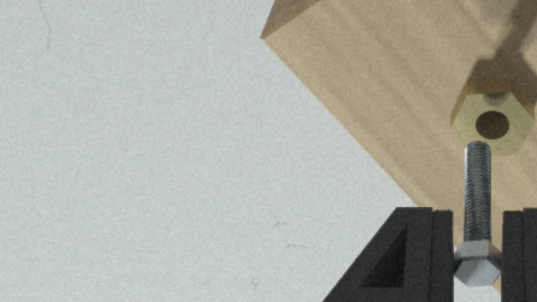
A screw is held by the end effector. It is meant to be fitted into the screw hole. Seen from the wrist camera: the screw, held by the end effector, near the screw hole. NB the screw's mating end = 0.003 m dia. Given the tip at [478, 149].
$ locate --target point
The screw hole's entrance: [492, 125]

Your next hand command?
Swing the screw's tail end 11° toward the camera, pivoting on its tip. Shift the screw 1.5 mm right. Then slide it straight in.
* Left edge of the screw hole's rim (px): [475, 124]
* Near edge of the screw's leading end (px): [478, 139]
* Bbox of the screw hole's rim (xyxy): [475, 110, 509, 139]
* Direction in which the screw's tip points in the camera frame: [-0.01, -0.70, 0.72]
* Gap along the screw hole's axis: 5.3 mm
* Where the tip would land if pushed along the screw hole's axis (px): [479, 124]
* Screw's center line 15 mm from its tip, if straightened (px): [474, 230]
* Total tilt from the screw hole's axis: 11°
